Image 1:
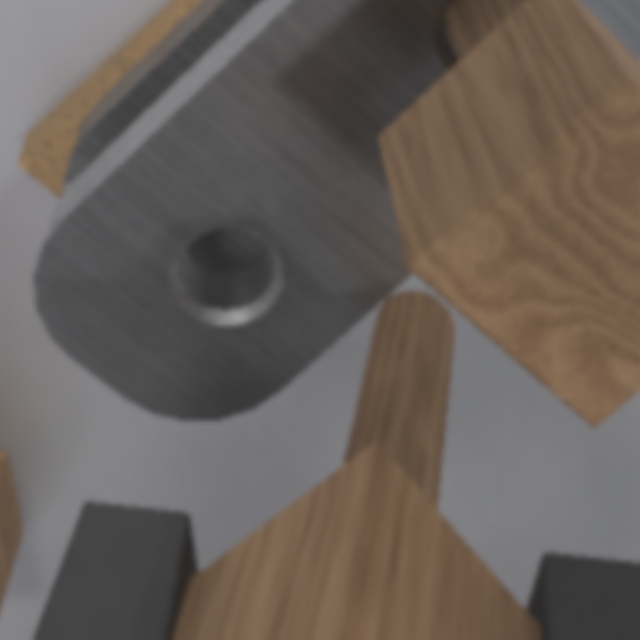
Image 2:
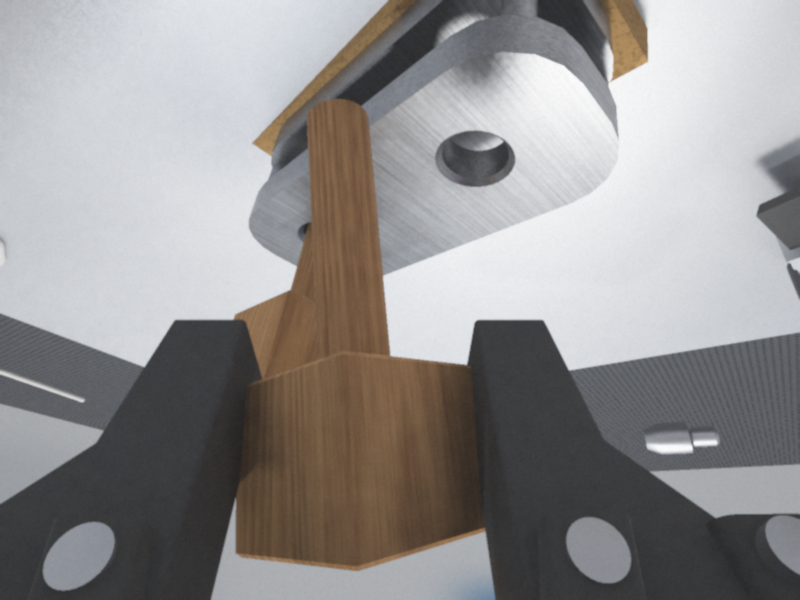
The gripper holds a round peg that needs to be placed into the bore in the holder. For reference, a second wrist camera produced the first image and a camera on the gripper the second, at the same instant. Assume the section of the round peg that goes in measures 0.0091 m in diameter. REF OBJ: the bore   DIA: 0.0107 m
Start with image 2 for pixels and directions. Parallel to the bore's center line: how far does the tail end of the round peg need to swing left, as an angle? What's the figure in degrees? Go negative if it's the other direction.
+15

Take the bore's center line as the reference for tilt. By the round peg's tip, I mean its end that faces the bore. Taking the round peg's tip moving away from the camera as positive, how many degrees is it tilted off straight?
-6°

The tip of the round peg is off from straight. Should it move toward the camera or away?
away

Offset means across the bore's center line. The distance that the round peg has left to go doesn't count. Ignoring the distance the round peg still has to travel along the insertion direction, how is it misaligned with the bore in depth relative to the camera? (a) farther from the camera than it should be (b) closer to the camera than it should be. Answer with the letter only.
b

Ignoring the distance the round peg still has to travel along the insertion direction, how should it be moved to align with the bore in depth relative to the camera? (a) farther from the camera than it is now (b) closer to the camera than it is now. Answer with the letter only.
a
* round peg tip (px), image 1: (415, 328)
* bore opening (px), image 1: (227, 276)
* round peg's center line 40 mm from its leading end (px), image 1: (365, 629)
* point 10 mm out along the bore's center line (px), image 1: (224, 340)
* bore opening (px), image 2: (474, 160)
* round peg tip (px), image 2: (338, 121)
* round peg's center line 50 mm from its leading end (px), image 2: (362, 477)
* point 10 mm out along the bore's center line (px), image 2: (469, 211)
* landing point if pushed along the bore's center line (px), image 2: (339, 114)
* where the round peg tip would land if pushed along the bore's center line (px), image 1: (413, 320)

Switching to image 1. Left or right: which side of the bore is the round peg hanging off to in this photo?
right

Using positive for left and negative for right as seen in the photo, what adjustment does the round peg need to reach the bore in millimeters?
+20 mm

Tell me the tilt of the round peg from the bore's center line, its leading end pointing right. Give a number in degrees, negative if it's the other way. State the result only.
+13
